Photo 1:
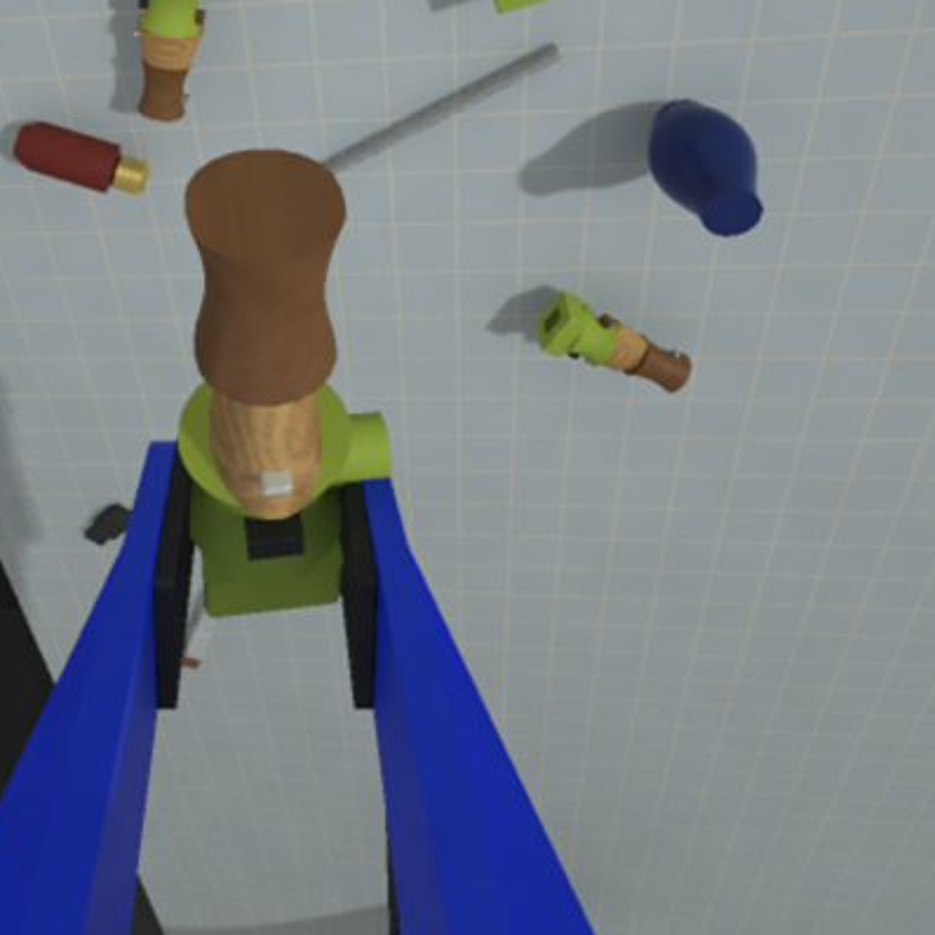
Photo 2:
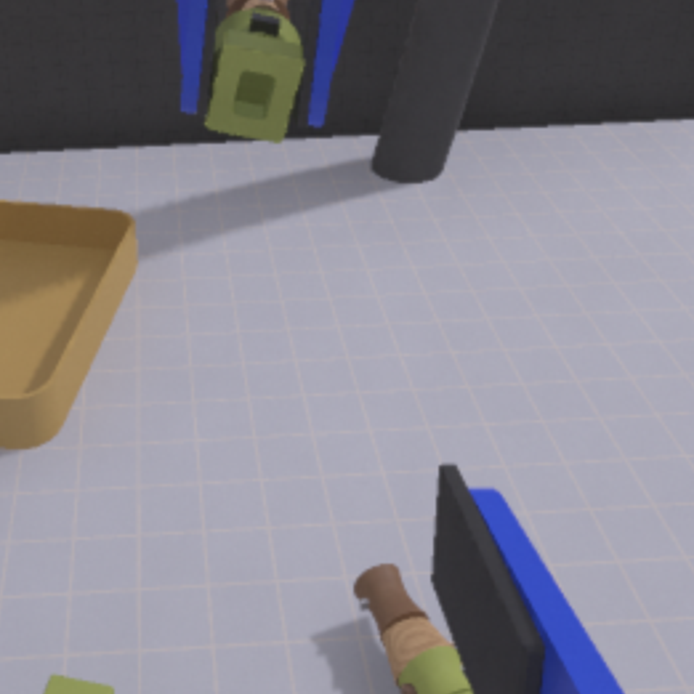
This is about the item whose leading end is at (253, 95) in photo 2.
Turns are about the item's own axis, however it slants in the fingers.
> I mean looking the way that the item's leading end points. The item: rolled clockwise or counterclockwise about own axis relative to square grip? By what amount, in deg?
Counterclockwise, 7 degrees

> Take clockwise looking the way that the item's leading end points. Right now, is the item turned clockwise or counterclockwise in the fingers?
Counterclockwise
